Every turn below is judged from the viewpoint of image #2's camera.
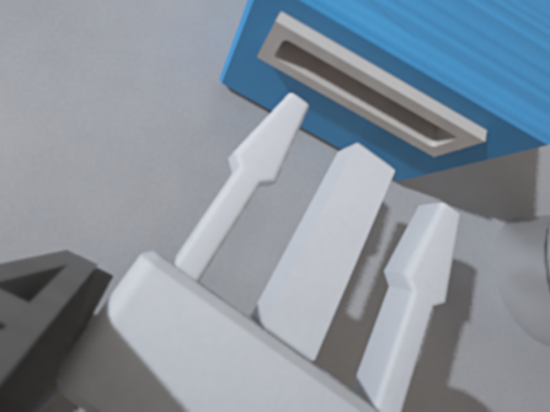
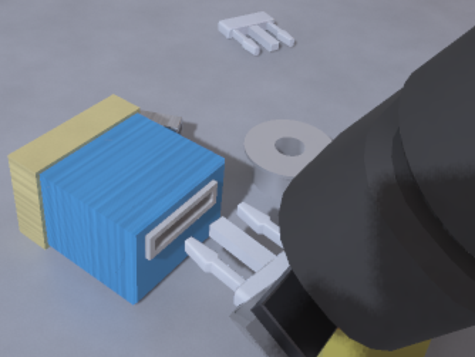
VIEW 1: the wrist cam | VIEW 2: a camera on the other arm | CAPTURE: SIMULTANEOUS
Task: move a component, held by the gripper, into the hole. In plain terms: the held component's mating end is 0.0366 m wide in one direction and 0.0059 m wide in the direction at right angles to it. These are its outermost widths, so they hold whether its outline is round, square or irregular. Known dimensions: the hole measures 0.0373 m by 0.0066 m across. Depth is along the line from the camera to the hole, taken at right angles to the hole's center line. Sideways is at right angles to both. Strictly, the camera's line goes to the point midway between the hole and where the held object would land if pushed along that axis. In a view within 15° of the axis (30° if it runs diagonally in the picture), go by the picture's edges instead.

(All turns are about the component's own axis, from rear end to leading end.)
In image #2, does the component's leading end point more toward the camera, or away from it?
away

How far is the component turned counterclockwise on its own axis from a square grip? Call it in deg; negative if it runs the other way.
0
